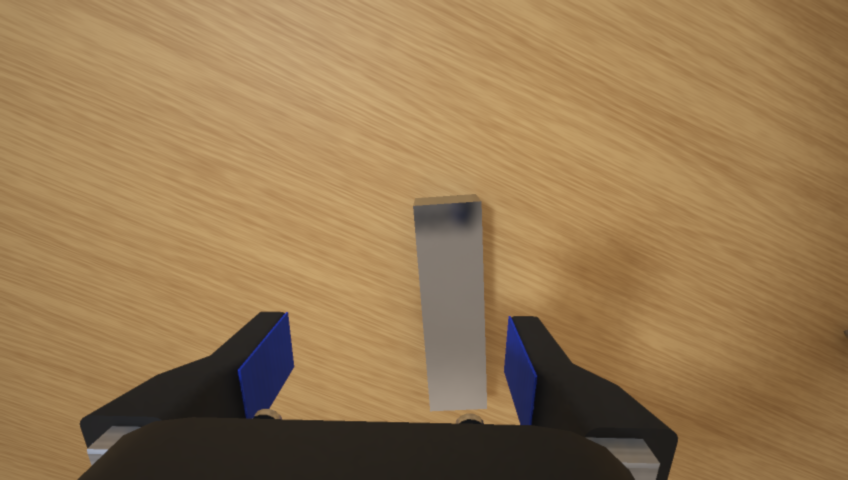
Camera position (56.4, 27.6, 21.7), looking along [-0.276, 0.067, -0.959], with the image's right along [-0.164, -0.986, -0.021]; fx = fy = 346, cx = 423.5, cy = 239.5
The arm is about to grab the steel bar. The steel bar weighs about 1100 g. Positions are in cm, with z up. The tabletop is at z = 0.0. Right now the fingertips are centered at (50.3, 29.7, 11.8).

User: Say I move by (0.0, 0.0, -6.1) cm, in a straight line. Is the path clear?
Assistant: Yes.

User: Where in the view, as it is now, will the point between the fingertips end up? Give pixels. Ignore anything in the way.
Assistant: (409, 272)
